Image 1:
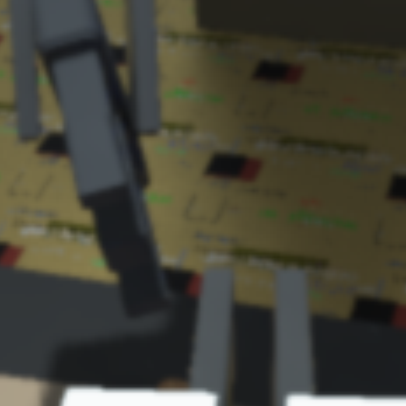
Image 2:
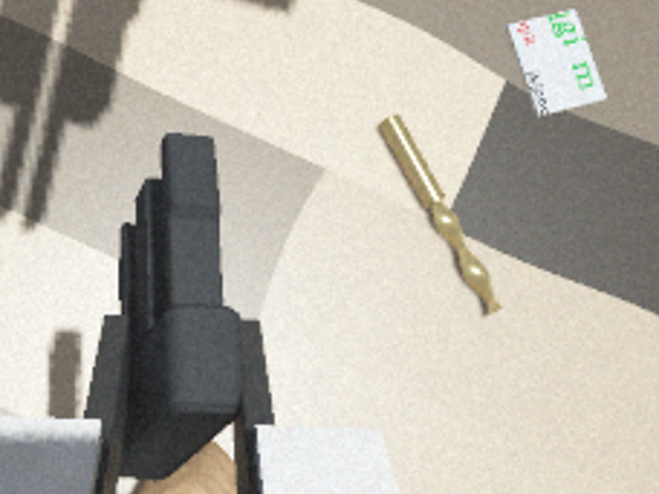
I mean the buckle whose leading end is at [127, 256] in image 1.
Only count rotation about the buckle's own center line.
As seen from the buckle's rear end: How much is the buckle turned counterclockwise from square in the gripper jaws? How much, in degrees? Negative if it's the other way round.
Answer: -14
